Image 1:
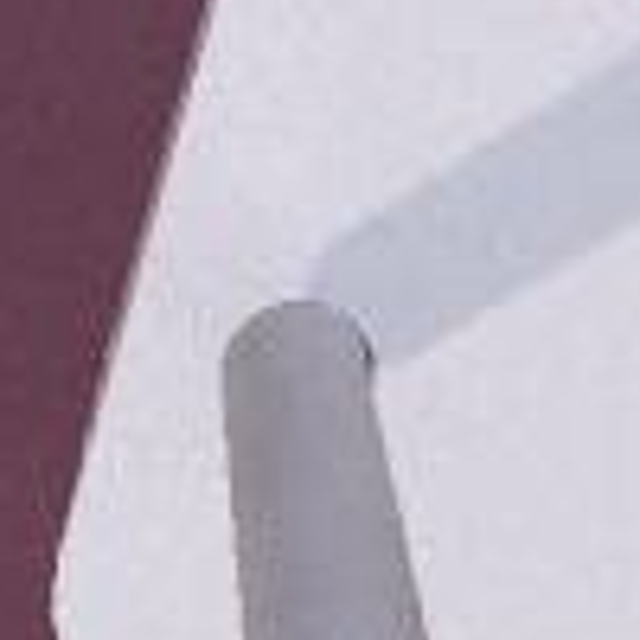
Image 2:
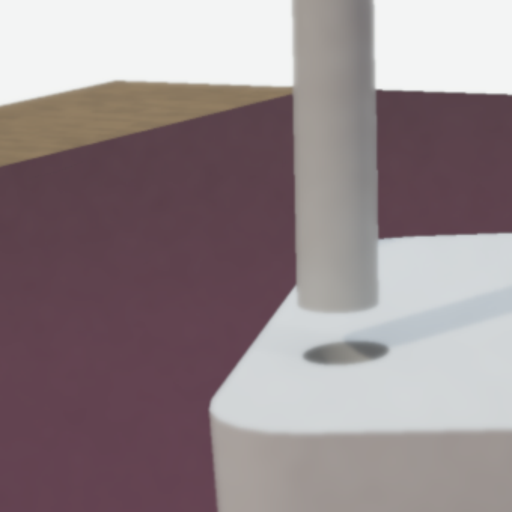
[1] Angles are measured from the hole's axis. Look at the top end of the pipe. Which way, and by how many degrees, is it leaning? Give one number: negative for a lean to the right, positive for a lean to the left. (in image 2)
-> -3°
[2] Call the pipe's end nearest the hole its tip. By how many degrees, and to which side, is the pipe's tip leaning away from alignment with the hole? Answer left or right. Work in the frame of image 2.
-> 3 degrees, left
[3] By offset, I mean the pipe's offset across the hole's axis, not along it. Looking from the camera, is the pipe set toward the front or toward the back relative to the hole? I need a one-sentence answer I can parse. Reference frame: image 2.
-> It is set toward the back.
